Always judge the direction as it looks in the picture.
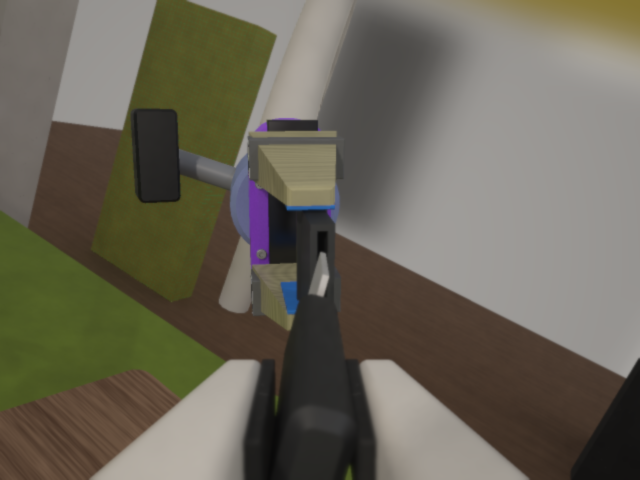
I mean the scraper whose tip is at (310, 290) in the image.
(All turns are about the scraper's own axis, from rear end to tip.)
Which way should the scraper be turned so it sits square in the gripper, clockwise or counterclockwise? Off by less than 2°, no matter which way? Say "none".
Counterclockwise

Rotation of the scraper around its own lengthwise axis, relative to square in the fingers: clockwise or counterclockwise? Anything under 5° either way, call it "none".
Clockwise
